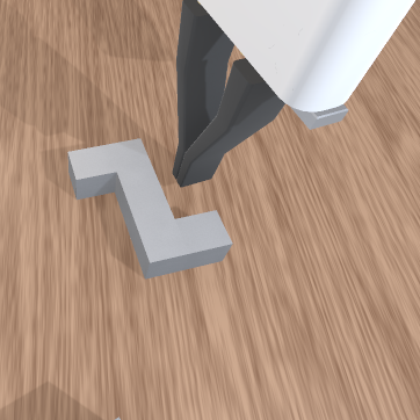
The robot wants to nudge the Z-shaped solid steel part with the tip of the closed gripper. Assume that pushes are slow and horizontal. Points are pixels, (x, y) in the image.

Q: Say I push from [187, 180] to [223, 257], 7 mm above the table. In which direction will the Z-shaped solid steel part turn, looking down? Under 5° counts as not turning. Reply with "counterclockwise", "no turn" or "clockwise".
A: clockwise
